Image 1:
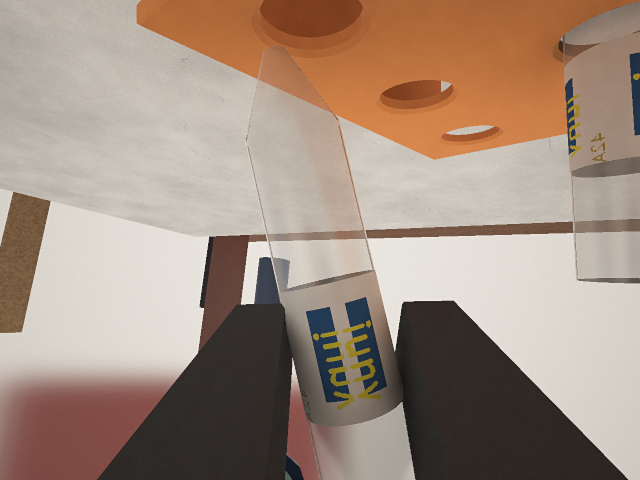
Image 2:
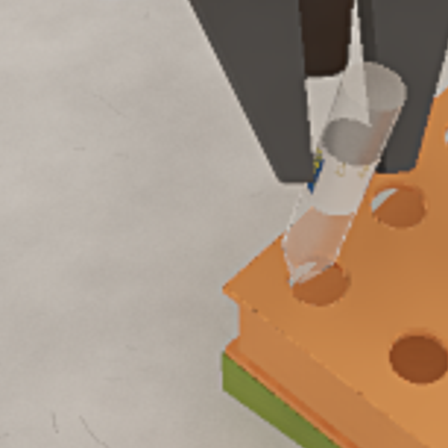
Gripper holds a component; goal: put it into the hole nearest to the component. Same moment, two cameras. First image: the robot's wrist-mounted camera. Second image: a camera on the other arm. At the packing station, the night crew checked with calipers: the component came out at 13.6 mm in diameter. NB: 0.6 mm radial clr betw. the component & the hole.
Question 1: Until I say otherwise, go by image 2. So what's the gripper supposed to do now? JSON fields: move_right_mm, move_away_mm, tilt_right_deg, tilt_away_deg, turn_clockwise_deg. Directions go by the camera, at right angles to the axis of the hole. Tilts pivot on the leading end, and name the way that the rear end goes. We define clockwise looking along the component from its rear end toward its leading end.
{"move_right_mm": 5.1, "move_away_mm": 2.2, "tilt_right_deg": -11, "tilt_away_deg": -3, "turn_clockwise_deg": 0}
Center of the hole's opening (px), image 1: (311, 26)
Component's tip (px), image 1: (274, 52)
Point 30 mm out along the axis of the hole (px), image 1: (315, 238)
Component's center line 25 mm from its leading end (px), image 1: (313, 221)
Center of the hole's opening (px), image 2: (318, 279)
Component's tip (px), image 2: (298, 278)
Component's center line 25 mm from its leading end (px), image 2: (322, 215)
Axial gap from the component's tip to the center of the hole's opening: 3.1 mm
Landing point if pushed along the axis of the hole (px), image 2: (297, 285)
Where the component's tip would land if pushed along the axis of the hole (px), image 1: (273, 32)

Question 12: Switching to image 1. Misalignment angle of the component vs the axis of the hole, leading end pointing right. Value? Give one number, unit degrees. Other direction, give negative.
-12
